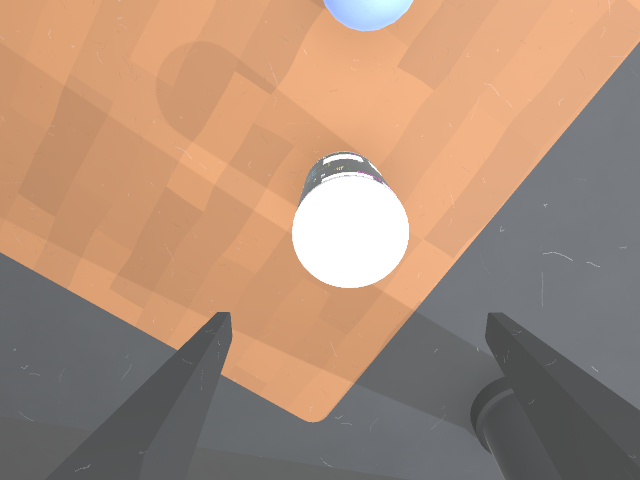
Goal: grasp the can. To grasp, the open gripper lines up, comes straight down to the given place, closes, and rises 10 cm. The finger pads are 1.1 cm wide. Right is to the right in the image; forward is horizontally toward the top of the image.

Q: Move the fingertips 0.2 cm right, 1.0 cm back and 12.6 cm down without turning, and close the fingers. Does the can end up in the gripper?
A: Yes.

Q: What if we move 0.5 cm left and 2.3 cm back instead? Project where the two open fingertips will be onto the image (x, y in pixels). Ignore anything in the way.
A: [223, 381] and [465, 382]

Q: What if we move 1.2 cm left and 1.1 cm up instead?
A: [186, 341] and [460, 342]

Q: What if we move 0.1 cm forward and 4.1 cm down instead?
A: [251, 274] and [453, 274]

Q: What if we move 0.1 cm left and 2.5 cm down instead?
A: [242, 292] and [461, 292]

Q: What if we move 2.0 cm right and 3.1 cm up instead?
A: [279, 382] and [602, 384]

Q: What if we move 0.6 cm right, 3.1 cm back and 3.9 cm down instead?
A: [268, 340] and [461, 341]

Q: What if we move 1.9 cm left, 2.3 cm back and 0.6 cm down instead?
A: [189, 371] and [422, 372]
